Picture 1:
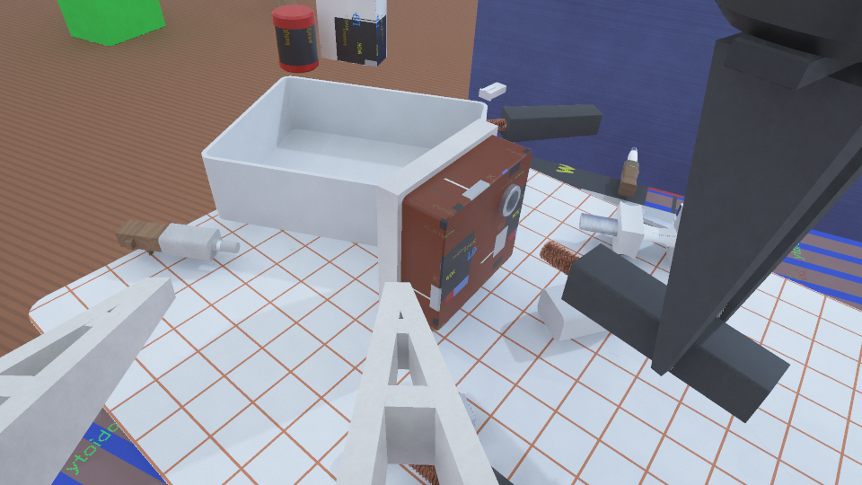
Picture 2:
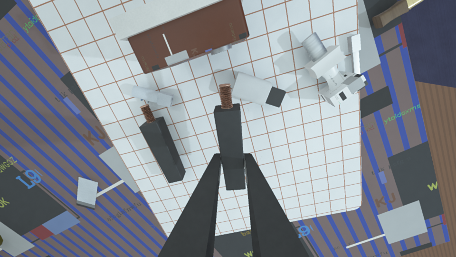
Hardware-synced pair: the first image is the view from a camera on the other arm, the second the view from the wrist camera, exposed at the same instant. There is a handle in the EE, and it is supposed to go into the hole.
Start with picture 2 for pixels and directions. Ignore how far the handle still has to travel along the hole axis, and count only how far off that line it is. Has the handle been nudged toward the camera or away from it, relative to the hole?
Away from it
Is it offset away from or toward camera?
Away
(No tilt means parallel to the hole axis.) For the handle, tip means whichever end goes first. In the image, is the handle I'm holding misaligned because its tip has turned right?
Yes
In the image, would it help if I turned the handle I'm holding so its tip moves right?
No
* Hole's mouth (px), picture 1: (512, 201)
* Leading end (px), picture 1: (546, 248)
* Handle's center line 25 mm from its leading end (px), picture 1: (592, 279)
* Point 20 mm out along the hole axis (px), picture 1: (551, 219)
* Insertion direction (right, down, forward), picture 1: [-0.80, -0.42, 0.43]
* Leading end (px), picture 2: (224, 84)
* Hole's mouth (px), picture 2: (221, 51)
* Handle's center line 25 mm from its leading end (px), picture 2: (227, 114)
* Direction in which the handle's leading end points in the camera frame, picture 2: [-0.11, -0.92, -0.37]
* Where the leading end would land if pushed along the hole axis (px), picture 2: (214, 54)
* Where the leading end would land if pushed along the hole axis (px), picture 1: (502, 227)
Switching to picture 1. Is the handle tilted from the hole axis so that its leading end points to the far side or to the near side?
Far side
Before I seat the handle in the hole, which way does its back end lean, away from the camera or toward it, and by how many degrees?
Toward the camera, by 10 degrees.
